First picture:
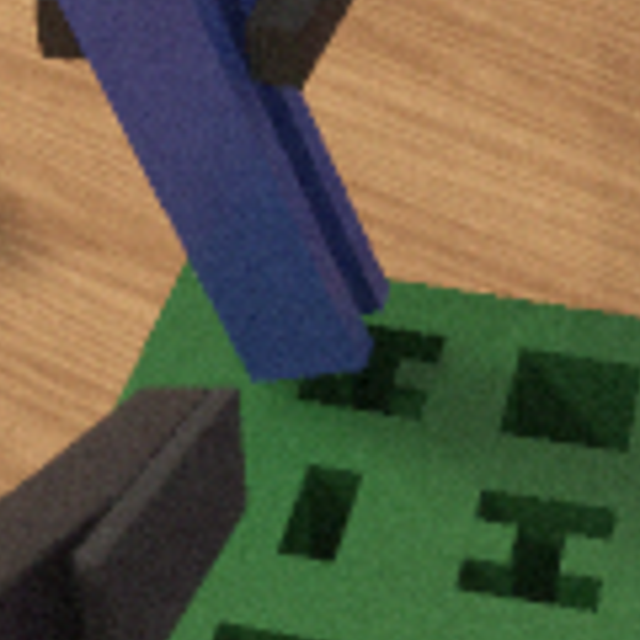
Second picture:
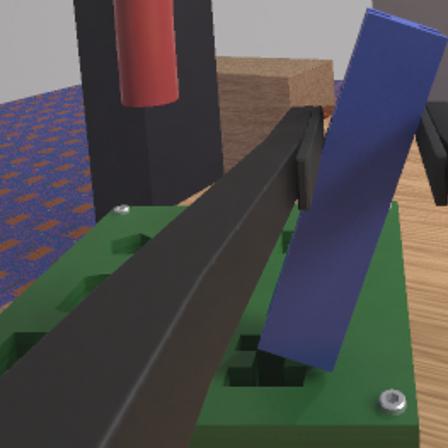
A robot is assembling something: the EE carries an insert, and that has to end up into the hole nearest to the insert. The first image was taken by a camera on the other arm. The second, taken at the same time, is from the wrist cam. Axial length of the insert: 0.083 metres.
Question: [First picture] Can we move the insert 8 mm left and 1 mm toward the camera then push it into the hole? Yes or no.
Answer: No. That move goes the wrong way. Tilt the insert's top 20° right and 4° toward the camera, pivoting on its tip. Move the insert 8 mm right and 1 mm toward the camera. Then guide it straight in.
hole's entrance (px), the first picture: [372, 367]
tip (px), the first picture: [322, 334]
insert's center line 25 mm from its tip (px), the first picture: [260, 207]
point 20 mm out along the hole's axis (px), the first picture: [371, 267]
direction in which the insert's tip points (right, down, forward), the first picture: [0.30, 0.79, 0.54]
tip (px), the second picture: [298, 336]
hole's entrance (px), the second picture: [269, 358]
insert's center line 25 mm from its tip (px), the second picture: [329, 246]
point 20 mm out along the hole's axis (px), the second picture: [264, 283]
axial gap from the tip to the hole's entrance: 6 mm
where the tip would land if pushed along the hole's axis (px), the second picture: [300, 356]
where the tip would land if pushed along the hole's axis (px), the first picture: [323, 362]
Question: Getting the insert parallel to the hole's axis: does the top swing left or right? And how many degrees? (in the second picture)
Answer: 20° left
